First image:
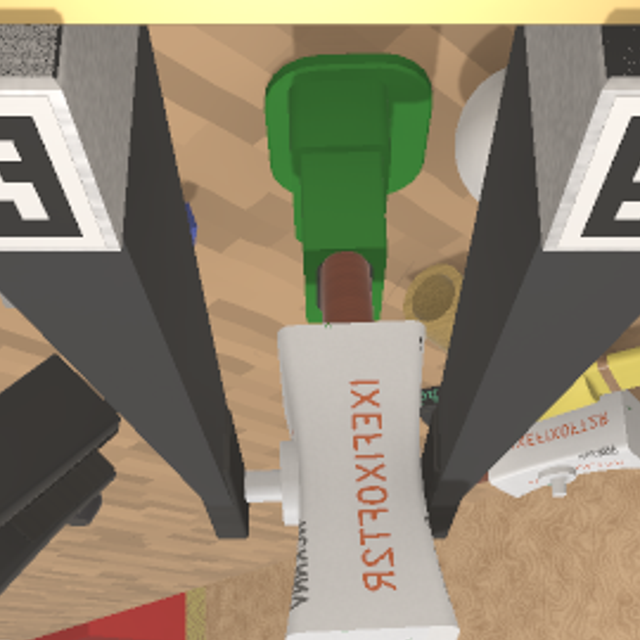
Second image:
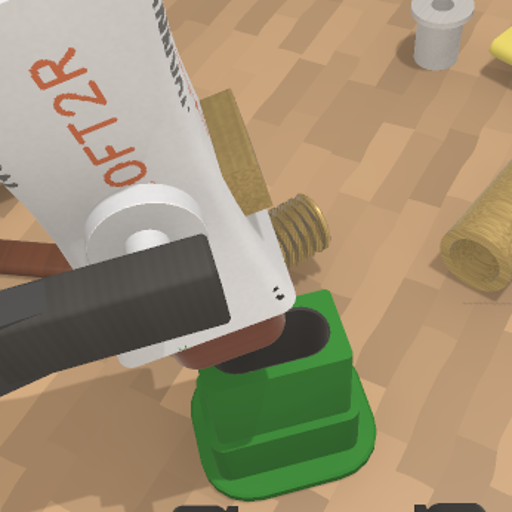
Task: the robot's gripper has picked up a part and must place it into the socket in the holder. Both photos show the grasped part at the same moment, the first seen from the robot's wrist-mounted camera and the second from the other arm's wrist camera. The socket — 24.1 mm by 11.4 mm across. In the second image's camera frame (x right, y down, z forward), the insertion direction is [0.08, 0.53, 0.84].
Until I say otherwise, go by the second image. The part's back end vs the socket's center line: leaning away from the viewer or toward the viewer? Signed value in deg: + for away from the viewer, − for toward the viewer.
0
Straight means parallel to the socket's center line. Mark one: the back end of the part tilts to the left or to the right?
left
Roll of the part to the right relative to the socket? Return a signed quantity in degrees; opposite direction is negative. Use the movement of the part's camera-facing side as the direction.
0
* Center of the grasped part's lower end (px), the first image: (344, 288)
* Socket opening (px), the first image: (344, 288)
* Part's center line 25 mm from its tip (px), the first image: (351, 387)
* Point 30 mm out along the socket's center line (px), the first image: (350, 415)
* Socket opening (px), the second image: (268, 339)
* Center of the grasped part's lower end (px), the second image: (230, 337)
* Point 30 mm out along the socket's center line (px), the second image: (255, 240)
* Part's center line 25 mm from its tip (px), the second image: (185, 261)
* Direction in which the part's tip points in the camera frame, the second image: [0.26, 0.49, 0.83]
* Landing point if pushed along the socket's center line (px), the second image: (233, 349)
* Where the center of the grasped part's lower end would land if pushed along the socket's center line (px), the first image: (343, 269)
